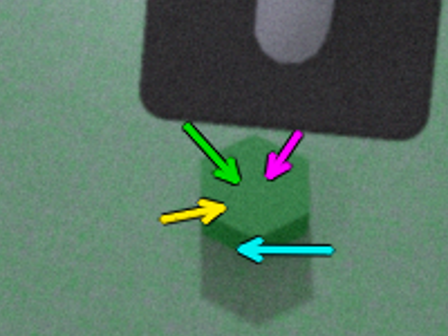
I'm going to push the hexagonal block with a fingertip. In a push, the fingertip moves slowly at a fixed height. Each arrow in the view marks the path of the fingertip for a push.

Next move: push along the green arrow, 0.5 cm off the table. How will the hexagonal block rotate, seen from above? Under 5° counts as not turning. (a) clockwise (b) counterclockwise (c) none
c
